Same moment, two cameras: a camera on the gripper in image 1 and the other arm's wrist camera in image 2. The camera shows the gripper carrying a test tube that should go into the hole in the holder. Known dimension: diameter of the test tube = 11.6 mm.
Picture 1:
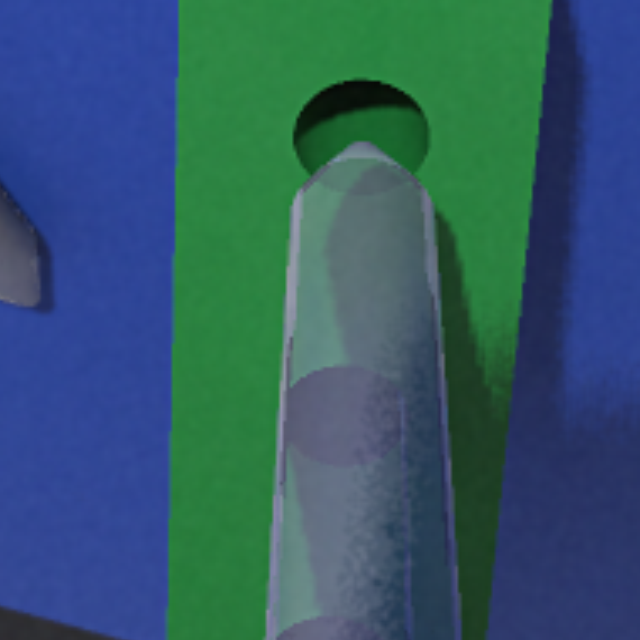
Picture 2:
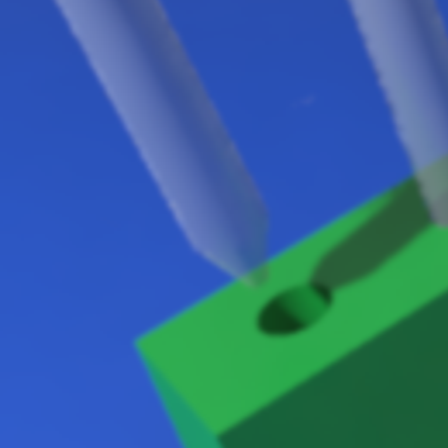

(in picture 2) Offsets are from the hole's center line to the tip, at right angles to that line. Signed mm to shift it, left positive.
-3 mm

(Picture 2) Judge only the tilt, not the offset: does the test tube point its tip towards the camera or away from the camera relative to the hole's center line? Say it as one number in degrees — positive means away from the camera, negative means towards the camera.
1

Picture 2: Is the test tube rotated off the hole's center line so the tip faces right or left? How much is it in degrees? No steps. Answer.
Right, 4°

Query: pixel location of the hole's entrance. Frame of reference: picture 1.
(361, 138)

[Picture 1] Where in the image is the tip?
(362, 156)

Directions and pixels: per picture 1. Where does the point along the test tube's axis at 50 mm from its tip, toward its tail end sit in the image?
(363, 561)

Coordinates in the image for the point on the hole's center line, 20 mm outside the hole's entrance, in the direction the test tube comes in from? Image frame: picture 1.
(362, 279)

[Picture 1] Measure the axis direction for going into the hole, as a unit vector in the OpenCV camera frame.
[0.01, -0.41, 0.91]

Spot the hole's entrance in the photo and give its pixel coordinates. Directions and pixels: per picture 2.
(294, 309)

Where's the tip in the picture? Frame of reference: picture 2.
(259, 280)

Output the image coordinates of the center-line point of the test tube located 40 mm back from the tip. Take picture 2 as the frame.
(140, 61)

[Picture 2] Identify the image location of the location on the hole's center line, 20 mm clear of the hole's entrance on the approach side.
(248, 199)

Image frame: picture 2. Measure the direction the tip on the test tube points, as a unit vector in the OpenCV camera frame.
[0.36, 0.83, 0.43]

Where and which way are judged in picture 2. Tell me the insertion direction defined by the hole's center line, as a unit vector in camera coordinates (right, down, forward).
[0.30, 0.87, 0.40]

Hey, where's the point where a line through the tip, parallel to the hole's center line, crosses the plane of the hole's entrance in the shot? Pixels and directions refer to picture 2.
(276, 321)

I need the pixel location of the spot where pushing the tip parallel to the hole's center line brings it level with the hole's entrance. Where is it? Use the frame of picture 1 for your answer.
(362, 106)
